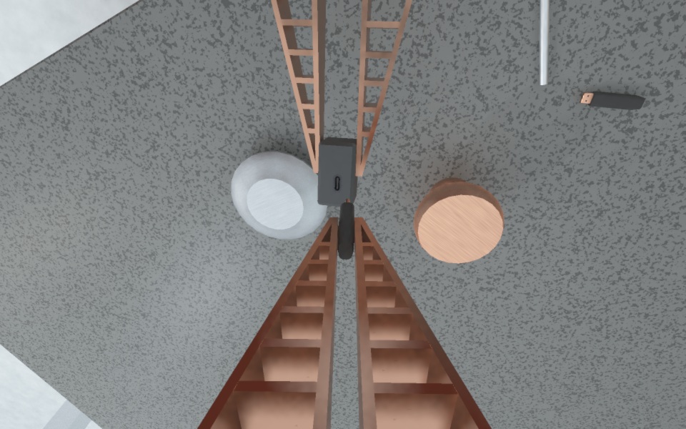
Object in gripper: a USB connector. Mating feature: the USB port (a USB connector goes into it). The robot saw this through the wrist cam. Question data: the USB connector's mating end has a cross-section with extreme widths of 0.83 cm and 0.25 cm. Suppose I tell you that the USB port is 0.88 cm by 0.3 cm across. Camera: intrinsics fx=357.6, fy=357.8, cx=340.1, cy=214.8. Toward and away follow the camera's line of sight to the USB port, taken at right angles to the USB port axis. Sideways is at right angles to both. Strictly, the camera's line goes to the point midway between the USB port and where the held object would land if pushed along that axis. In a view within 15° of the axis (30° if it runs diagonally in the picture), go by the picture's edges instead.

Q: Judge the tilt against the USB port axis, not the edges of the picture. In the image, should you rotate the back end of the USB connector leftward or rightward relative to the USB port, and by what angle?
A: Leftward, 10°
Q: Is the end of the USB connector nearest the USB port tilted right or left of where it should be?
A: left
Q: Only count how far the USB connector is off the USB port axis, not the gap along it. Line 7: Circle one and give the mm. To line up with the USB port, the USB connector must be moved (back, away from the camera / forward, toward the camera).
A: Forward, toward the camera, 1.9 mm
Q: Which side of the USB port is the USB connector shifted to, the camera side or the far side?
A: The far side, 1.9 mm.
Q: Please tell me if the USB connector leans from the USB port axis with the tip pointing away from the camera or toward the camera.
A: Toward
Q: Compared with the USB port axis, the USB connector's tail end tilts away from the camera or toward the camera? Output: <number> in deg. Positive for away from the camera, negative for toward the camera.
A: 5
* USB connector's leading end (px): (347,205)
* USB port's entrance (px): (337,183)
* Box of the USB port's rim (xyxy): [334, 176, 340, 190]
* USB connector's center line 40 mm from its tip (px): (345,246)
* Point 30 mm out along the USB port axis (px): (327,197)
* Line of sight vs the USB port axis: 16°
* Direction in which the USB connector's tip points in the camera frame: [0.04, -0.47, 0.88]
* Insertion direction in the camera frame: [0.15, -0.32, 0.94]
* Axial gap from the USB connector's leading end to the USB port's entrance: 20.0 mm
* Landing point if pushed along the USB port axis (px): (352,195)
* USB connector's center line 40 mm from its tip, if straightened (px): (335,232)
